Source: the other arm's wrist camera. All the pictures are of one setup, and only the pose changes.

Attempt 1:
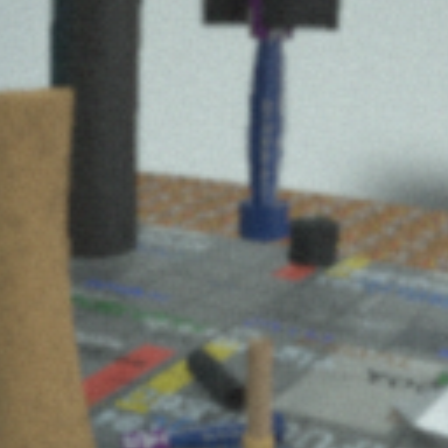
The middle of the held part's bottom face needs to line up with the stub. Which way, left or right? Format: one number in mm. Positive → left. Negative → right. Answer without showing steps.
0.0
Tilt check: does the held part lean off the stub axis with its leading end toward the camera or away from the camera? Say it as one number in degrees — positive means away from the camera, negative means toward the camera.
0
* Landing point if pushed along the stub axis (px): [260, 341]

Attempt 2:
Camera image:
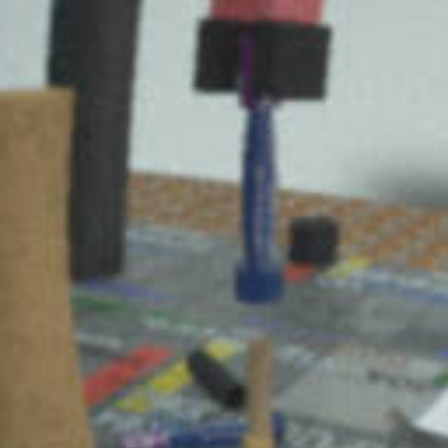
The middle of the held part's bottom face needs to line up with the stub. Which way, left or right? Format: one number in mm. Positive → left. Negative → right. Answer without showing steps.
-0.5
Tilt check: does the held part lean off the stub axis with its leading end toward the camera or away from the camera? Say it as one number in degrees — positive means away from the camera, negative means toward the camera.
-1
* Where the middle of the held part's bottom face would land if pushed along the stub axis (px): [258, 338]

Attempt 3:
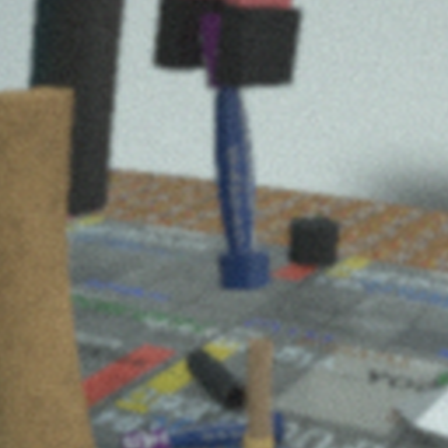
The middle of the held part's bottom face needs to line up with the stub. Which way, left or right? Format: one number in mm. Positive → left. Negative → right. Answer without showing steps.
-3.8
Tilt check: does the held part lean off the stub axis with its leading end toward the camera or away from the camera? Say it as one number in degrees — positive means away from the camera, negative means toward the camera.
-6
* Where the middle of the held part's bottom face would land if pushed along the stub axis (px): [244, 348]

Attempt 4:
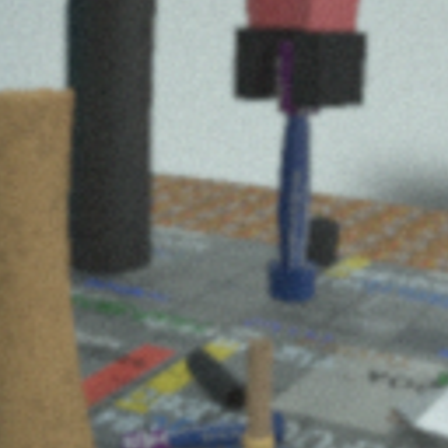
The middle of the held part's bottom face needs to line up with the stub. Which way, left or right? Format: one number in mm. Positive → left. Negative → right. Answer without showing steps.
7.4
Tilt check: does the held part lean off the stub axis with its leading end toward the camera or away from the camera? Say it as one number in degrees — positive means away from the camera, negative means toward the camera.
1
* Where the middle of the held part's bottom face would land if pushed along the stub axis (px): [289, 328]

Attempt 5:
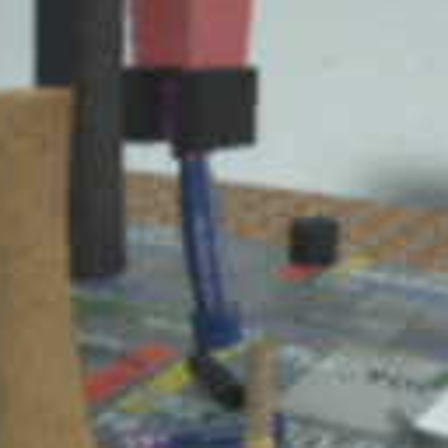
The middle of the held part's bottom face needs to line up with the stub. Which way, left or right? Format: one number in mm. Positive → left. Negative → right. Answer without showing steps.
-10.2
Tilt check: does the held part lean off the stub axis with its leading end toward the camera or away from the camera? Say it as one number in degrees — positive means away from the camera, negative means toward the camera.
2
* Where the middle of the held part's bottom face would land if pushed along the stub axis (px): [218, 345]
